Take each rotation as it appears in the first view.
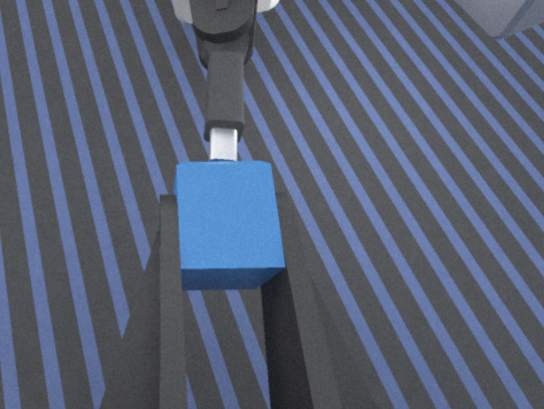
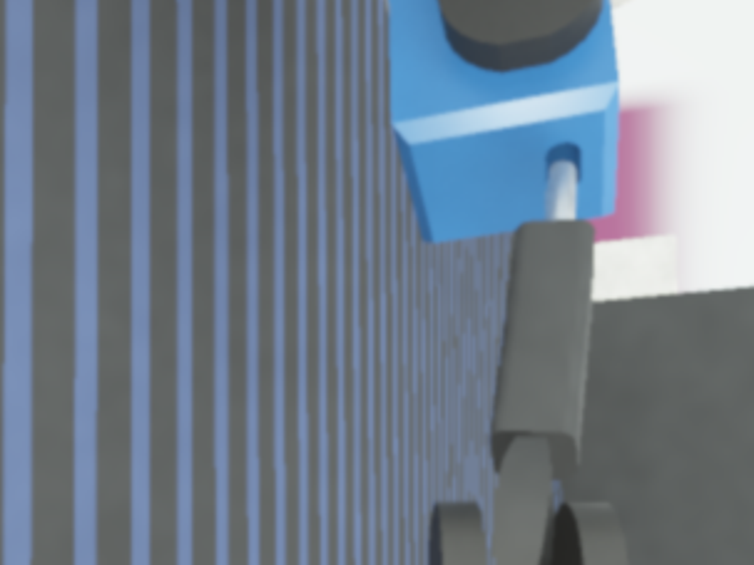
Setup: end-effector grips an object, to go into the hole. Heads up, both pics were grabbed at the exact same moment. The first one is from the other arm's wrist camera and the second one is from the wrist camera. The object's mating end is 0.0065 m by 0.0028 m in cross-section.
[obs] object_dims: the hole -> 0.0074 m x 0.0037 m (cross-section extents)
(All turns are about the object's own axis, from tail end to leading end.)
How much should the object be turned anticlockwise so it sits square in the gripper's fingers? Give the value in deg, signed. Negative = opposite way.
13
